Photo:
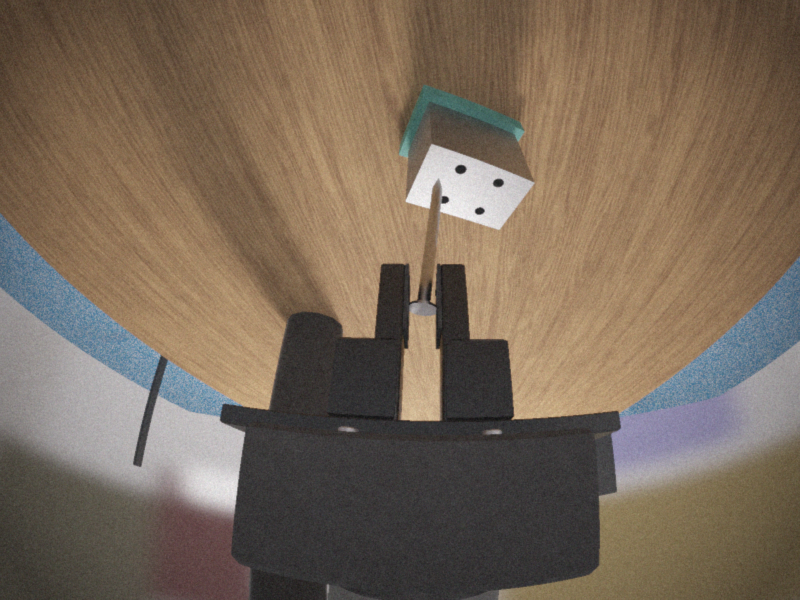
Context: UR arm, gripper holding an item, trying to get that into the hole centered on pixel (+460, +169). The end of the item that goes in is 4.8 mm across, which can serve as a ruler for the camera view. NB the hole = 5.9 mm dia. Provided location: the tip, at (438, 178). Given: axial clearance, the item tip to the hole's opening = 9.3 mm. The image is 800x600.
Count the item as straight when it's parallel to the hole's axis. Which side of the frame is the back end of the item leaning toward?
Left

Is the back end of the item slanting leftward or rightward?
It slants leftward.

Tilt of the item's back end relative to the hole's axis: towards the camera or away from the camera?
away

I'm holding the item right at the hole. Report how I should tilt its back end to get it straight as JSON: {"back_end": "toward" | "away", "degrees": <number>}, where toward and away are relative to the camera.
{"back_end": "toward", "degrees": 5}

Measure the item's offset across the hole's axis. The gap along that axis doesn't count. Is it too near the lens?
Yes

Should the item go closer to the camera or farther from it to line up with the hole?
Farther

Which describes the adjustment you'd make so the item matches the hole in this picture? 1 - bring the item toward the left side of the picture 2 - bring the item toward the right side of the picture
2

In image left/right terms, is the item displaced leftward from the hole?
Yes
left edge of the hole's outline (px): (454, 170)
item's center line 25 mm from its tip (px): (433, 219)
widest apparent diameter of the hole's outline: 12 px
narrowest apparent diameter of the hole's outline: 10 px
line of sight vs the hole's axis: 35 degrees
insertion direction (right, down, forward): [0.05, -0.84, 0.54]
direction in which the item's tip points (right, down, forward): [0.15, -0.89, 0.44]
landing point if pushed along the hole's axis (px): (437, 167)
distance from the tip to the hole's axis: 11.1 mm
